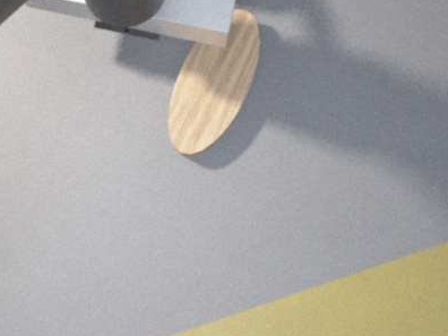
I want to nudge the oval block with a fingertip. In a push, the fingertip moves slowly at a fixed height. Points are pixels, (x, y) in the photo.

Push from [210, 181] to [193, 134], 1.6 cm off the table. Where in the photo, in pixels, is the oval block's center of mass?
[213, 84]

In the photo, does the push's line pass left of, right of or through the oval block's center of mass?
Left of it

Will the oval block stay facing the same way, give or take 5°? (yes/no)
no
